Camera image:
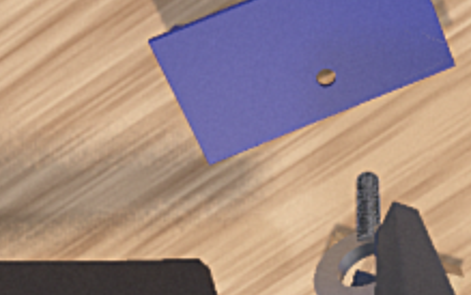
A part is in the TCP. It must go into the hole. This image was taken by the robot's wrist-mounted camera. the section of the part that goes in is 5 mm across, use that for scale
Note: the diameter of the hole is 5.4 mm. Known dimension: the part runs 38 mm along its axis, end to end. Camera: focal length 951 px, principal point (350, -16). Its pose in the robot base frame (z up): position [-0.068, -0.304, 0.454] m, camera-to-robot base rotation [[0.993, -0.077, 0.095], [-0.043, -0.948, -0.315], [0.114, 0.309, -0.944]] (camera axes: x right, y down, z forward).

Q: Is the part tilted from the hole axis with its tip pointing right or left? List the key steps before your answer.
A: Tip at (367, 180)
30 mm back along its center line: (369, 279)
If it were straight, that would be at (390, 266)
The difference has a component of 23.8 px left
At about 5.65 px/mm, that's 23.8 / 5.65 = 4.2 mm
Its back end leans asin(4.2 / 30) = 8° that way, so its tip points right
So: right

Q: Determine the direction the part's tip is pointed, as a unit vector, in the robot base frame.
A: [0.13, 0.09, -0.99]

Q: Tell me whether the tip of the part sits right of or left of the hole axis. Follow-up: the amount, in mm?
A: 3.9 mm right

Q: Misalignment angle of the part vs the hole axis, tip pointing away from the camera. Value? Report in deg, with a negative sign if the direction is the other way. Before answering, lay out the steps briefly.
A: If it were straight, the part would be seen about 31° from end-on
It's seen about 35° from end-on
Its back end leans 35 - 31 = 4° away from the camera, so its tip points towards the camera
So: -4

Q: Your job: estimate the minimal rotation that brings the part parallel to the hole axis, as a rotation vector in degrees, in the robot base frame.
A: [-5, 7, 0]

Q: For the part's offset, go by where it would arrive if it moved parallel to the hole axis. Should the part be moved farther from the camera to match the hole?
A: Yes

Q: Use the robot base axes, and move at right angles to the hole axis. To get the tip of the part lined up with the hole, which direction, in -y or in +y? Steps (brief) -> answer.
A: Move right ≈ -3.9 mm, along [0.99, 0.17, 0.00]
Move away from the camera ≈ 4.6 mm, along [0.17, -0.99, 0.00]
y: -3.9 × 0.17 + 4.6 × -0.99 = -5.2 mm
So: -y

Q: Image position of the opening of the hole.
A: (326, 77)

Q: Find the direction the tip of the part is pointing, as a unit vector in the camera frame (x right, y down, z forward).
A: [0.01, -0.40, 0.92]

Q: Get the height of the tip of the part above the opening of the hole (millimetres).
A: 65.4

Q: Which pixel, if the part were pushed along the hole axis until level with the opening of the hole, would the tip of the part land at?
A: (336, 59)
